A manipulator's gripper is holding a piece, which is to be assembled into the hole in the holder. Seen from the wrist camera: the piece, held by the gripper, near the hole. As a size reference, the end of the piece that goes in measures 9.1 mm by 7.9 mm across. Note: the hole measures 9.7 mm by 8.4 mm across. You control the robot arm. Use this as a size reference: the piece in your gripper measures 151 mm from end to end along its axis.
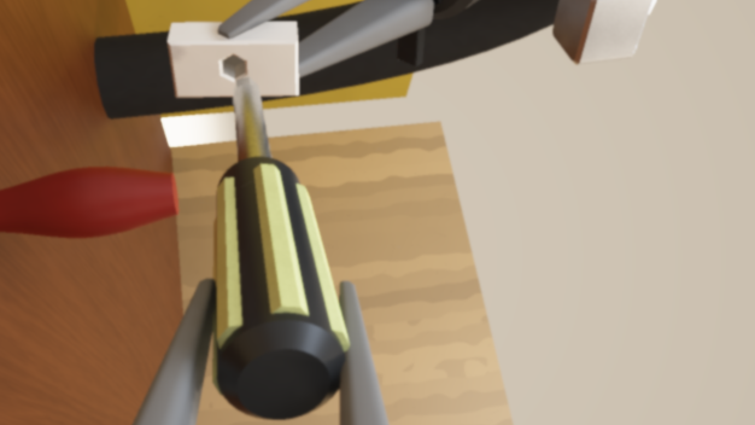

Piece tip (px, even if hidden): (245, 88)
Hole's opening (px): (233, 67)
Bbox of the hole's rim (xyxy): [221, 56, 245, 79]
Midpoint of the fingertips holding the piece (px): (277, 291)
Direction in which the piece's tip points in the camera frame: [-0.14, -0.52, 0.85]
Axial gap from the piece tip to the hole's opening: 14.1 mm
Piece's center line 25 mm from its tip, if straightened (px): (244, 128)
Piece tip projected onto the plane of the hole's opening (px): (246, 69)
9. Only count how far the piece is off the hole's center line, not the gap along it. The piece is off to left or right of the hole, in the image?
Right
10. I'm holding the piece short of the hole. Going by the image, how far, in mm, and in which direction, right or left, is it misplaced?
4.6 mm, right
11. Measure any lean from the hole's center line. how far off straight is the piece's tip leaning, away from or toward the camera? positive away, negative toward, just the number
+13°
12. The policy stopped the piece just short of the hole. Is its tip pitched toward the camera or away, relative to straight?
Its tip is pitched away from the camera.
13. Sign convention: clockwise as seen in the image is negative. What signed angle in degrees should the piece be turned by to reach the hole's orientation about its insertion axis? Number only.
17
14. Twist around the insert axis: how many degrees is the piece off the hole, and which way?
17°, clockwise
